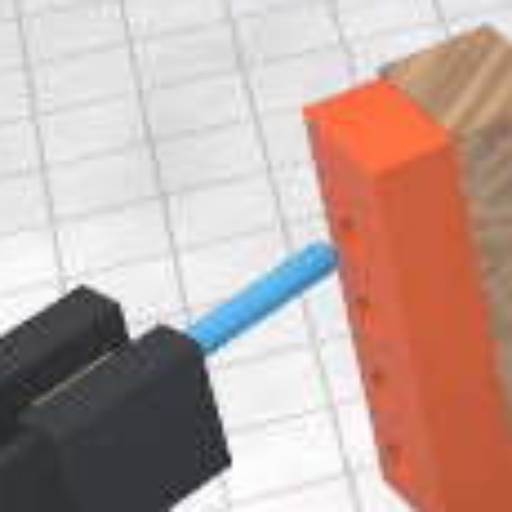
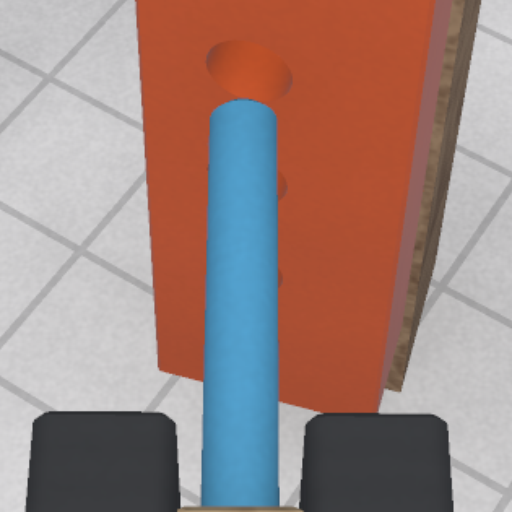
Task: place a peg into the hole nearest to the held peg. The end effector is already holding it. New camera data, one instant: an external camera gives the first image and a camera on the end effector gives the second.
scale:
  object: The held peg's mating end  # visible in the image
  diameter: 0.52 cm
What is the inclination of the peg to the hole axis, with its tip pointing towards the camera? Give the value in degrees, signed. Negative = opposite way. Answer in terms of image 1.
-12

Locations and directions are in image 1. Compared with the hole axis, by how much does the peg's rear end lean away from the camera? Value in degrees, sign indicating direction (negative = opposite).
-12

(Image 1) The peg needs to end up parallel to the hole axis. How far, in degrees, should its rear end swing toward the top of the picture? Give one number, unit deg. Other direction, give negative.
+10

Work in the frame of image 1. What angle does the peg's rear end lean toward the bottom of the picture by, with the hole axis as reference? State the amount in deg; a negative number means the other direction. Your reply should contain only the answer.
+10

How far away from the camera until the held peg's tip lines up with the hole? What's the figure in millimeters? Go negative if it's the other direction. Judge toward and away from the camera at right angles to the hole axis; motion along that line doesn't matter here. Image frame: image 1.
+0.5
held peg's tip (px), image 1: (328, 253)
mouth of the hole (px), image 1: (351, 239)
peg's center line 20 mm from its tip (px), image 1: (221, 325)
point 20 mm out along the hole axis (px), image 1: (223, 294)
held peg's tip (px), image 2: (243, 112)
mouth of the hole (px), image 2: (249, 71)
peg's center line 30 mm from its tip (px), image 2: (240, 463)
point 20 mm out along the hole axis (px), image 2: (172, 274)
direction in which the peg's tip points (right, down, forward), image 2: [0.00, -0.81, 0.59]
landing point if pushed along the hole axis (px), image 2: (257, 74)
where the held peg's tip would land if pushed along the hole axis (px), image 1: (353, 242)

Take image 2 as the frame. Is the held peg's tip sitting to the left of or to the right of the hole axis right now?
right

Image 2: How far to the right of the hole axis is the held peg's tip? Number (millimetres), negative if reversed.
+0.7
